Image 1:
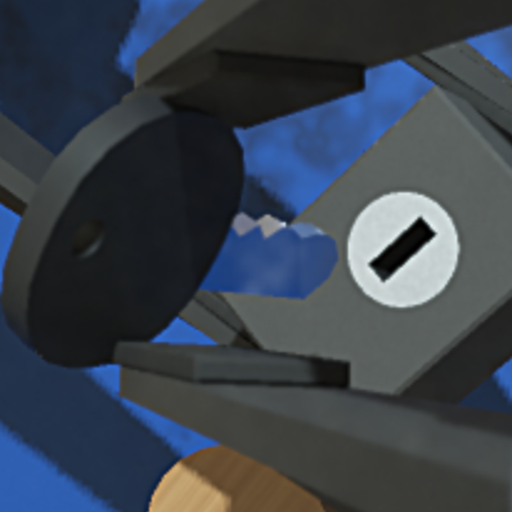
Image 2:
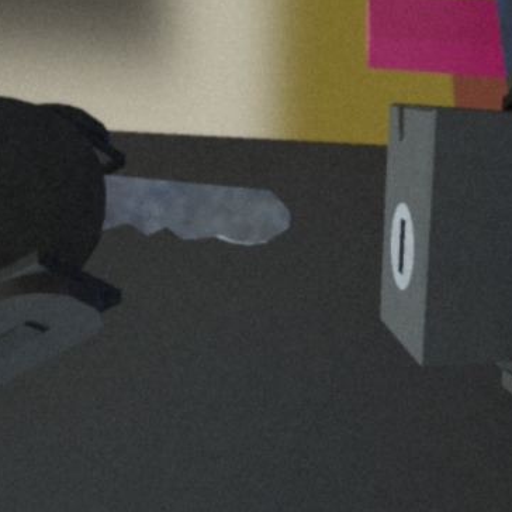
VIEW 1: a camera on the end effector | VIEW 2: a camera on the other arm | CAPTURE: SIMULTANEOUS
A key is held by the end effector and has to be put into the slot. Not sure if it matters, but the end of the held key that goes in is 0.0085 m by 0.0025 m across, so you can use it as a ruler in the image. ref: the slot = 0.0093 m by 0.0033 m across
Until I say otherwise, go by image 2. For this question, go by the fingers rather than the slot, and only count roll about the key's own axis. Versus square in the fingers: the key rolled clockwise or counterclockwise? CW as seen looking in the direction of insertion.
clockwise
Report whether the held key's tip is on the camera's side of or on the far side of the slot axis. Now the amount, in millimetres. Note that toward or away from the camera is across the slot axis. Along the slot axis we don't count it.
camera's side, 1.0 mm
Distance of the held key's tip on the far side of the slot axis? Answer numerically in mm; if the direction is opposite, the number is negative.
-1.0
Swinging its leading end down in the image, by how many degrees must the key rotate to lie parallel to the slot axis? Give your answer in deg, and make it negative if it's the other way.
-3.6
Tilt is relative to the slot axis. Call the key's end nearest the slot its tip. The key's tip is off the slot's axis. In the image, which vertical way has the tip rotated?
Down
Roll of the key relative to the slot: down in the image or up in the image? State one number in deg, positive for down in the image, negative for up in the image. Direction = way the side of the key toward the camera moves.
-18.0
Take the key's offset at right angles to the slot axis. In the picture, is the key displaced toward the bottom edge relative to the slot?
No
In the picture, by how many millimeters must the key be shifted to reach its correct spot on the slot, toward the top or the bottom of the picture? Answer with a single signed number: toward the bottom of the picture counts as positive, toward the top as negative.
+4.0 mm
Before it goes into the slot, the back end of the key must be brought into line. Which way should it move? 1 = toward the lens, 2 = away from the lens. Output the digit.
2
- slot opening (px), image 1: (402, 249)
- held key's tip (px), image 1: (325, 263)
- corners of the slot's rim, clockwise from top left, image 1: (367, 264), (420, 215), (437, 234), (383, 283)
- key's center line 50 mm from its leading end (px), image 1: (59, 226)
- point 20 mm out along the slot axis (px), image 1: (348, 240)
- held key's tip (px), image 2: (287, 220)
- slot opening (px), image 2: (402, 246)
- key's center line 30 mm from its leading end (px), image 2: (72, 203)
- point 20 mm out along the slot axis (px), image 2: (279, 246)
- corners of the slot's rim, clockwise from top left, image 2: (400, 217), (405, 220), (403, 275), (398, 271)
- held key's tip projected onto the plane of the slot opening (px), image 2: (403, 222)
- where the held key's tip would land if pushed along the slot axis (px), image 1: (377, 270)
